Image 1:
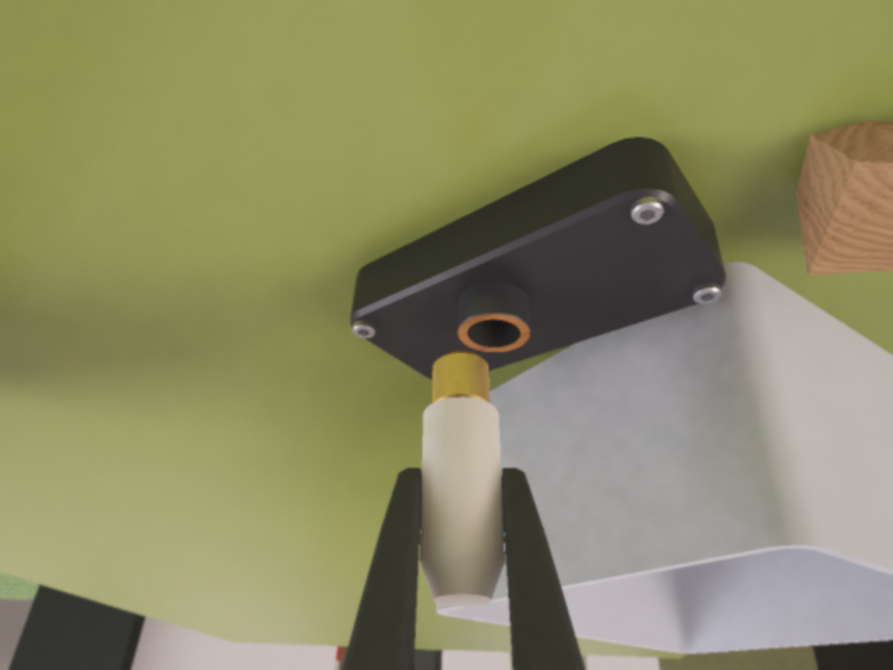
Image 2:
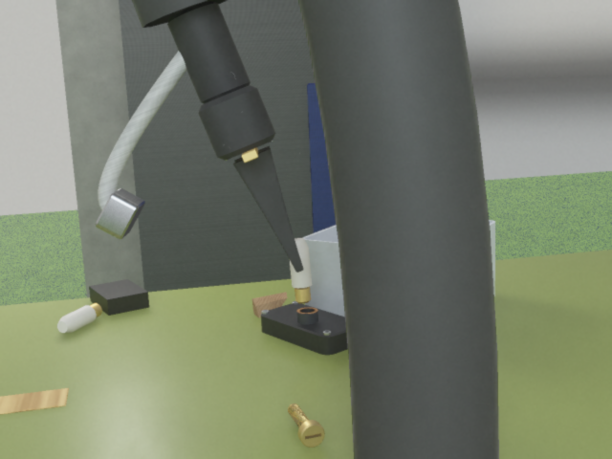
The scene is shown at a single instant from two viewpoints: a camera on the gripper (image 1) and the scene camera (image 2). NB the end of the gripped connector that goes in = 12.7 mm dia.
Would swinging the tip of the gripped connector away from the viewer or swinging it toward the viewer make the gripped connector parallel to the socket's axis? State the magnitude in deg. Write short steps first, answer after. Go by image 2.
If it were straight, the gripped connector would be seen about 73° from end-on
It's seen about 75° from end-on
Its rear end leans 75 - 73 = 2° away from the viewer, so its tip points toward the viewer
So: Away, 2°
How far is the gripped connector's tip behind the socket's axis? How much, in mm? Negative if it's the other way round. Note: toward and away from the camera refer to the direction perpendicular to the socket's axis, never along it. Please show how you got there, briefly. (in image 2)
Image 2: tip at [303, 302], socket at [307, 310]
Image 1: tip at [460, 361], socket at [493, 333]
Let g be the gap along the axis, d the offset away from image 2's camera, and s the offset to the right in image 2
s ≈ -2.8 mm
In image 2 it looks 6.9 mm out along the axis: 0.95 g + 0.3 d = 6.9
In image 1 it looks -7.6 mm across the axis (right is positive): 1.0 d - 0.09 s = -7.6
Solving: g = 9.7 mm, d = -7.9 mm
So: -7.9
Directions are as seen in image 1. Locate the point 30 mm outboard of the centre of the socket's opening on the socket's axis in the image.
[492, 450]
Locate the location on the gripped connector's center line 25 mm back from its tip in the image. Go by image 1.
[461, 462]
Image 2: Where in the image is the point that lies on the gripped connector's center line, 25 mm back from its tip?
[300, 272]
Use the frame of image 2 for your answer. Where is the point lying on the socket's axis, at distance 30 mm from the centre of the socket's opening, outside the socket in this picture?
[305, 275]
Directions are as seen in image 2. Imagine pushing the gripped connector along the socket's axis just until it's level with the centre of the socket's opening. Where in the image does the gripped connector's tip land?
[304, 313]
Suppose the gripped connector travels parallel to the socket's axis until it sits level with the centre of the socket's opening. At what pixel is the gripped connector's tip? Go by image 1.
[462, 325]
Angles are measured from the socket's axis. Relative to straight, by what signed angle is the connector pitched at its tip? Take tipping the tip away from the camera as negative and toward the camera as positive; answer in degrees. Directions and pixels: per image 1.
-3°
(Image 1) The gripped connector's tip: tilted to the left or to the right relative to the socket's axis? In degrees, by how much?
Left, 2°
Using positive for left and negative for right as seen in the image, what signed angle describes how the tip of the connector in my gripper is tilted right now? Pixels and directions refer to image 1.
2°
